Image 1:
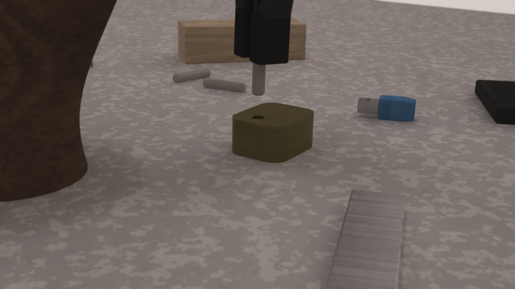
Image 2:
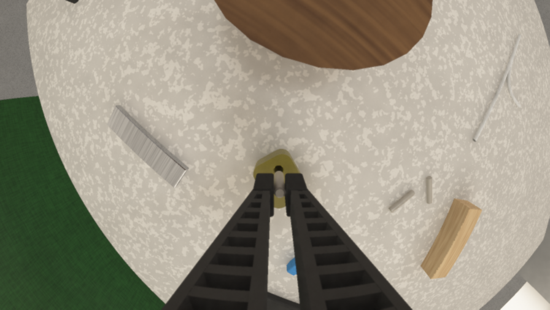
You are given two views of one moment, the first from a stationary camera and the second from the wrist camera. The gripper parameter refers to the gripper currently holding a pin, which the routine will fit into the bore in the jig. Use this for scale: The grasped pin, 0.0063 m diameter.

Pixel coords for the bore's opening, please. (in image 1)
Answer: [257, 116]
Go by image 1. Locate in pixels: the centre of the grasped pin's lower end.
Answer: [258, 94]
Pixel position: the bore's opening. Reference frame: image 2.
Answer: [278, 170]
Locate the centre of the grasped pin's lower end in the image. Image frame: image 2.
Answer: [278, 175]
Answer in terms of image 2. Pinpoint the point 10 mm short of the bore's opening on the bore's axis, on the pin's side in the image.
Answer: [278, 174]
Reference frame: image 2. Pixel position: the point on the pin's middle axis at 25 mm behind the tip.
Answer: [279, 189]
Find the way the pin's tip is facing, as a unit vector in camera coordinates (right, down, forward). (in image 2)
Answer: [0.00, -0.24, 0.97]
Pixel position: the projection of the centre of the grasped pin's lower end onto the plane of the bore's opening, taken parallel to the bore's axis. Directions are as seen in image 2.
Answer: [278, 170]
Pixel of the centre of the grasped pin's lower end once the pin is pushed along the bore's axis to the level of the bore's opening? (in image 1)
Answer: [257, 116]
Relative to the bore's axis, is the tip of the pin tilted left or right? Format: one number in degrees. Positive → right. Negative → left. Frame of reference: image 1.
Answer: 0.0
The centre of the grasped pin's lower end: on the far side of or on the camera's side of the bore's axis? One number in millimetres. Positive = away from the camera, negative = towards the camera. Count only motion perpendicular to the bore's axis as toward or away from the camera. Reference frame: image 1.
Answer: 0.0
